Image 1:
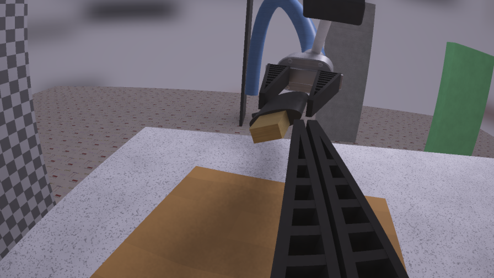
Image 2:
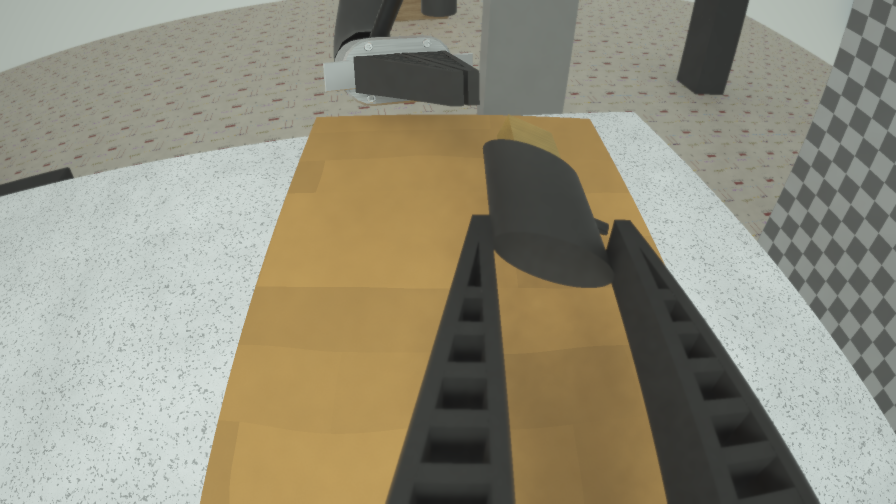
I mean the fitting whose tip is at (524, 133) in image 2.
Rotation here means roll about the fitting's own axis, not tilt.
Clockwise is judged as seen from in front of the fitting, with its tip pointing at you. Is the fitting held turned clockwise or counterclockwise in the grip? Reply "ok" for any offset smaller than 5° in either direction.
counterclockwise

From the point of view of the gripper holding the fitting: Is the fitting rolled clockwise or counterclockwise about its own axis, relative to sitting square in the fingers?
clockwise

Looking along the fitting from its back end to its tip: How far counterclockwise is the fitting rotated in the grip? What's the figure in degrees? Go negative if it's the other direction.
-21

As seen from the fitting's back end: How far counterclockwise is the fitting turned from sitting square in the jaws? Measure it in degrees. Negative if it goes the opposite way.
-21
